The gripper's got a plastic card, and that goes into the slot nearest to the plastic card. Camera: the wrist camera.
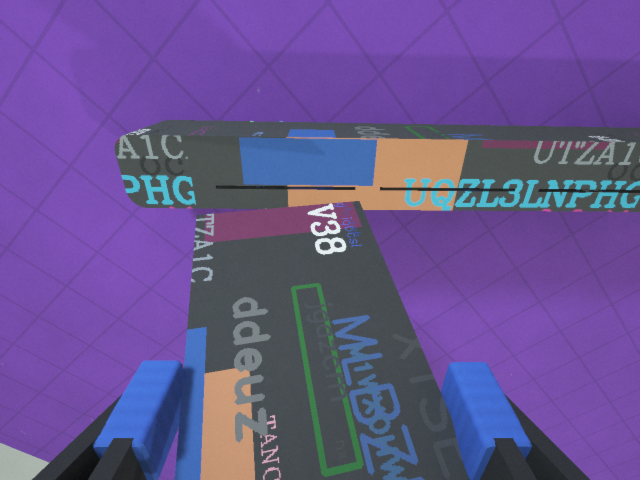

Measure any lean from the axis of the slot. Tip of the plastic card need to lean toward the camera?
No
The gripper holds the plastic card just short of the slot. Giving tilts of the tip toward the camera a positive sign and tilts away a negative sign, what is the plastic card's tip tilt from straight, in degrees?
+16°
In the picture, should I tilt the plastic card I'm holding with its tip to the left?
No
